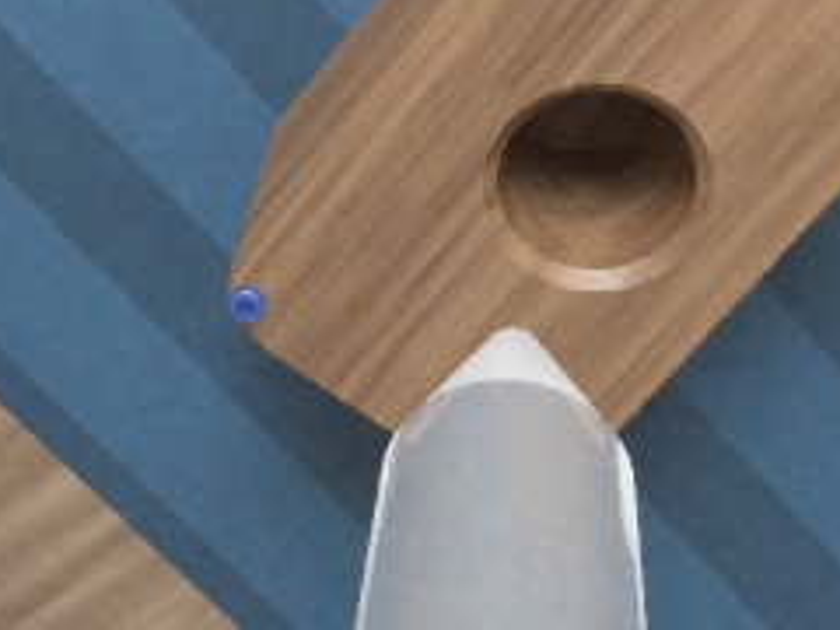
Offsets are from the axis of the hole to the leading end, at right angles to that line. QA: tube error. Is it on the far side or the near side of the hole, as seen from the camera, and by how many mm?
Near side, 3.5 mm

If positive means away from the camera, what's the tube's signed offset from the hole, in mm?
-3.5 mm

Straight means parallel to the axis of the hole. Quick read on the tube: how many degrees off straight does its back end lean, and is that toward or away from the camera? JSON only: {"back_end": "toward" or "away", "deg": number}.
{"back_end": "toward", "deg": 2}

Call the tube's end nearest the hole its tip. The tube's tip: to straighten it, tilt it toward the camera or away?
Toward, by 2°.

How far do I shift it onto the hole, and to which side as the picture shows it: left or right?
11.9 mm to the right

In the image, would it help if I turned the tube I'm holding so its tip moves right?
No
